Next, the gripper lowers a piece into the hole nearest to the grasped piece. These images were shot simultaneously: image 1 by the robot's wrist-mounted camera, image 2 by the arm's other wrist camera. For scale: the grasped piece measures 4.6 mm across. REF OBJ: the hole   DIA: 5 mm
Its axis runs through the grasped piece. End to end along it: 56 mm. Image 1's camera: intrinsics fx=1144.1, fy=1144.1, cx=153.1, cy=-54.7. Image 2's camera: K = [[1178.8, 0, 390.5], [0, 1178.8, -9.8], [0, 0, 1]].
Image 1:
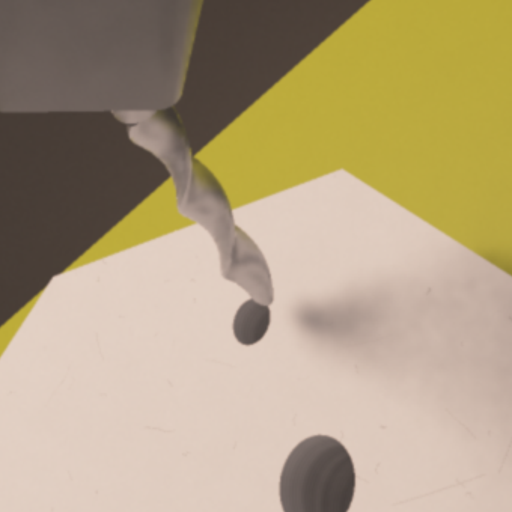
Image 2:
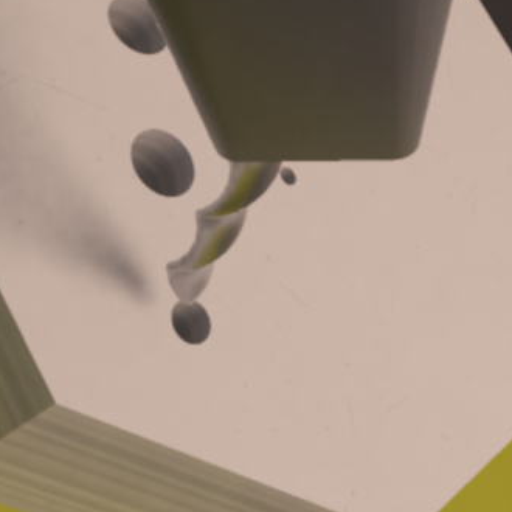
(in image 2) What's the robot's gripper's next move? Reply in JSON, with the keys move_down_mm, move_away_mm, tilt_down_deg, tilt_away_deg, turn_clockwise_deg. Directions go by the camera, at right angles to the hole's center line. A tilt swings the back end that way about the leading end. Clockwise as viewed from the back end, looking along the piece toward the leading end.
{"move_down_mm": 3.7, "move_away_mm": 3.4, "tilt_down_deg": 11, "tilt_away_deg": 17, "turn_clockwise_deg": 0}
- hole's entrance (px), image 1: (251, 321)
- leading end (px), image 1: (257, 289)
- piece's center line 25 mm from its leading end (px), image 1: (166, 145)
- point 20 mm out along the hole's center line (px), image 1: (121, 253)
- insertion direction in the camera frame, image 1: [0.66, 0.50, 0.55]
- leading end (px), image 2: (180, 284)
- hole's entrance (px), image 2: (191, 321)
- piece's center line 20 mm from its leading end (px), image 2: (235, 192)
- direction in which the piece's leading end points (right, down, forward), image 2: [-0.37, 0.59, 0.72]
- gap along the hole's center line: 5.4 mm
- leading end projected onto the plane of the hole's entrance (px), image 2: (150, 305)
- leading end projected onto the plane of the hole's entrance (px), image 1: (290, 307)
